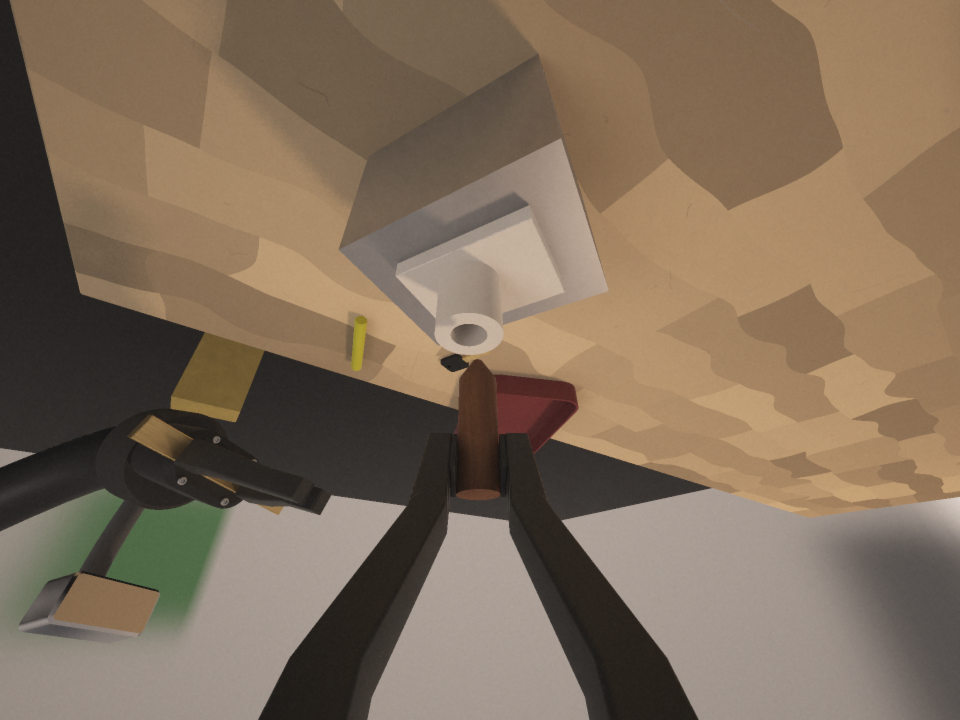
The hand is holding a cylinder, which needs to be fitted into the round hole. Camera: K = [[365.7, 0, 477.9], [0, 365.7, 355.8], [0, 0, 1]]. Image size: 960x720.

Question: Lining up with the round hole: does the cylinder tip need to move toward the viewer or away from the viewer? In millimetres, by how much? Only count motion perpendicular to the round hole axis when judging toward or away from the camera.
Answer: Toward, 0.2 mm
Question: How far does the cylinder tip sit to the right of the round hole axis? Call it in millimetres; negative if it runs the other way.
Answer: 3.4
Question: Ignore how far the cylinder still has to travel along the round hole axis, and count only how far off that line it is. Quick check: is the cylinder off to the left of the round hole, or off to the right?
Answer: It's off to the right.
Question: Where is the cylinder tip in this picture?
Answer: [477, 361]
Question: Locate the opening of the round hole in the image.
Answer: [469, 335]
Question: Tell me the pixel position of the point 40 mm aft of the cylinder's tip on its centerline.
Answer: [478, 466]
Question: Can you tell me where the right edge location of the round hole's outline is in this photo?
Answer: [487, 335]
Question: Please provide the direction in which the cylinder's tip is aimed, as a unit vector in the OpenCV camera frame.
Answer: [-0.01, -0.83, 0.56]
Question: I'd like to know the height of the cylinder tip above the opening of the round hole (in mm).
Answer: 12.6 mm
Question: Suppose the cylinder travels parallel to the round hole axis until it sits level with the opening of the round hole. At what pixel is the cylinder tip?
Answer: [477, 335]
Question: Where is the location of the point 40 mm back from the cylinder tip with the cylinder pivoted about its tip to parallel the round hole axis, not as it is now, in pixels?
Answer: [477, 466]
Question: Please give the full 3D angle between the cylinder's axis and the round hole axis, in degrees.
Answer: 0.2 deg
